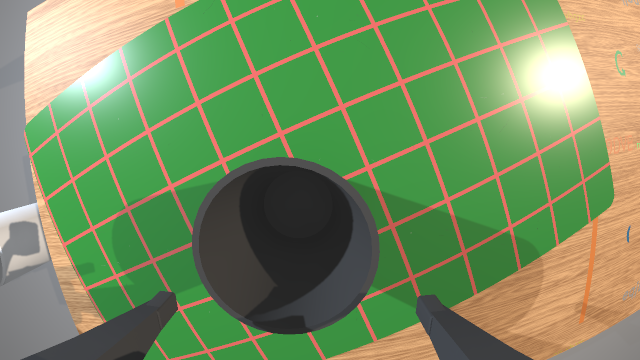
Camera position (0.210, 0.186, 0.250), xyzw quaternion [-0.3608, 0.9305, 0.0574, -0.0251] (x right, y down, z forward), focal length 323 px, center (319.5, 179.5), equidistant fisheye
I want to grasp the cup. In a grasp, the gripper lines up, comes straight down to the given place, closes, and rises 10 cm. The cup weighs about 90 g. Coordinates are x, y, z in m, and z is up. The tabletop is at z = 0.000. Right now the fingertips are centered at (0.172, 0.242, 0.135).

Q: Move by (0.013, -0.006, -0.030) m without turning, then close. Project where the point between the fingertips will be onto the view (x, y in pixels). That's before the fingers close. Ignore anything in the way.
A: (285, 252)

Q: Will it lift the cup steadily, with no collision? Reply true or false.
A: true

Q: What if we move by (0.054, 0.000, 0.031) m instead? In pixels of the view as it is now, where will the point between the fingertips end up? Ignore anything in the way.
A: (150, 243)

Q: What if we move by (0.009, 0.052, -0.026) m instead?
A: (220, 333)

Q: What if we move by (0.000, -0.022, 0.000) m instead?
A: (330, 273)

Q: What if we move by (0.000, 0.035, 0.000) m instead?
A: (242, 355)

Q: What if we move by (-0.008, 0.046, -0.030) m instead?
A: (252, 340)

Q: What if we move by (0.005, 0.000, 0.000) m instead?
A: (283, 300)

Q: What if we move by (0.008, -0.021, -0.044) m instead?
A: (315, 229)

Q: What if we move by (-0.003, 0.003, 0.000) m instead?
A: (293, 317)
